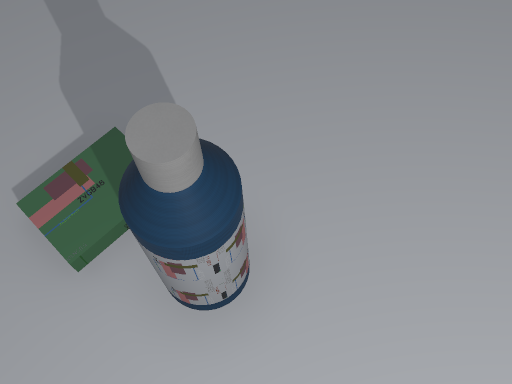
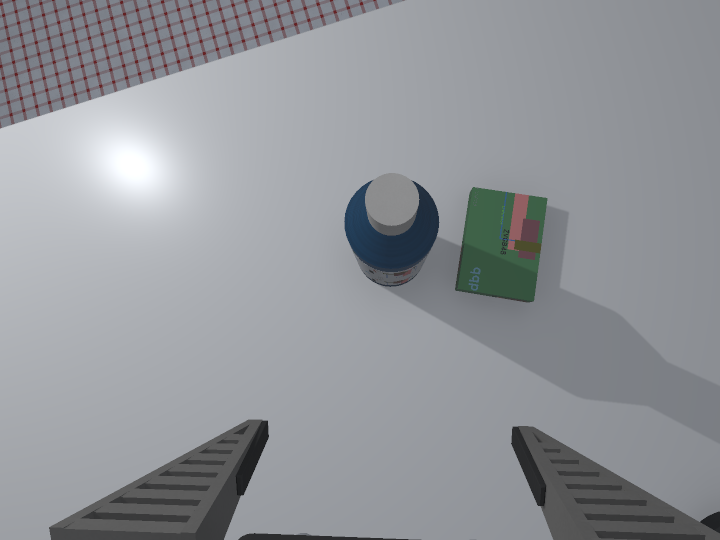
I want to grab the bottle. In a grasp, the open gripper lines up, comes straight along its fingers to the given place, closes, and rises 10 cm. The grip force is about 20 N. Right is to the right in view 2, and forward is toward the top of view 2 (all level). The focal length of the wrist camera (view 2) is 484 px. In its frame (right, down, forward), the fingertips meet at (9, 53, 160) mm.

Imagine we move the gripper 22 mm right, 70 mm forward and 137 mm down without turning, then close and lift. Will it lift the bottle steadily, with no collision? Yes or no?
No

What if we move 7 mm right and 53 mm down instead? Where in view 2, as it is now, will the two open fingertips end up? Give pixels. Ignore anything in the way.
(313, 404) and (497, 409)

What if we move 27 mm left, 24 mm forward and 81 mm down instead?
(255, 347) and (413, 350)

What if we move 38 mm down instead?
(291, 410) and (488, 414)
